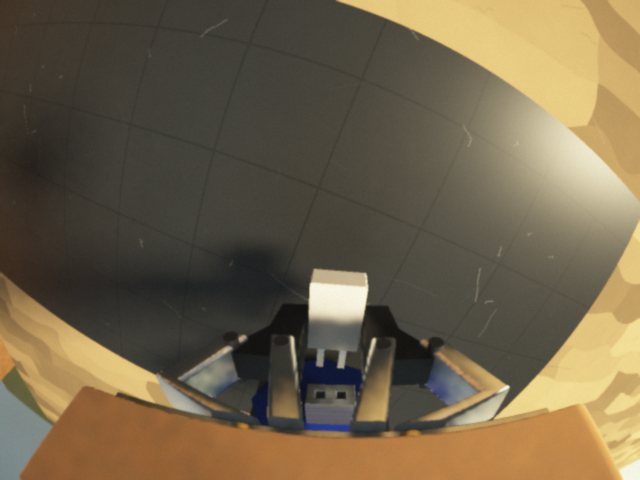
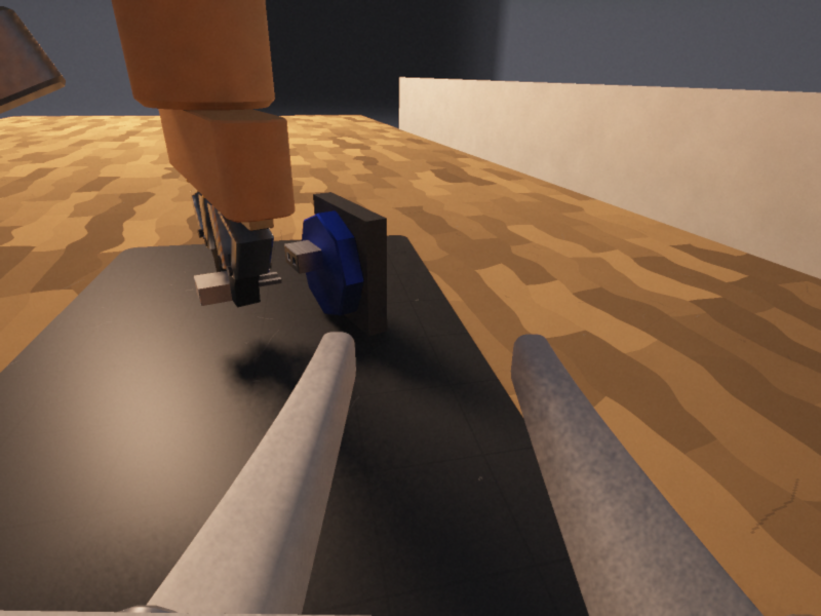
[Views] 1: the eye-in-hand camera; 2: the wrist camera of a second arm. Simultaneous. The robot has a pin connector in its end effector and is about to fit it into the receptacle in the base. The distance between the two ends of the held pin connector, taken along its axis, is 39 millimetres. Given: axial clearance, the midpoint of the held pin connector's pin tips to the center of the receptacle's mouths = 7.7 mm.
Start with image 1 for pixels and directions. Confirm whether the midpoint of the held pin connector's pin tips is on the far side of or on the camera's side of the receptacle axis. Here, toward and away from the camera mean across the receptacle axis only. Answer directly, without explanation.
far side
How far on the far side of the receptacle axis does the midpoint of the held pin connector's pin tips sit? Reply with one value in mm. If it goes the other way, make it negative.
9
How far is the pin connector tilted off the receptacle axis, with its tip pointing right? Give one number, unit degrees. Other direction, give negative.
-4
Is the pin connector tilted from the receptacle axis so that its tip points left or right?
left
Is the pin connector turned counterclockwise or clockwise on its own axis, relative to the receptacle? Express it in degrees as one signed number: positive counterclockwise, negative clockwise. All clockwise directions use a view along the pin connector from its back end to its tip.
-1
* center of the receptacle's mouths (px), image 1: (330, 394)
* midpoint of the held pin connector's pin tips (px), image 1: (330, 364)
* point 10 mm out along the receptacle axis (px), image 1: (330, 377)
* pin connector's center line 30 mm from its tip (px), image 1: (337, 302)
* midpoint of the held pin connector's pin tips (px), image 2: (279, 277)
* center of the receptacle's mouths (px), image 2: (291, 258)
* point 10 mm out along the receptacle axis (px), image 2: (272, 262)
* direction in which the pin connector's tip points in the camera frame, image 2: [0.87, -0.19, 0.46]
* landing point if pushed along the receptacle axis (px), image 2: (293, 274)
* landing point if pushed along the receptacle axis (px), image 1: (330, 377)
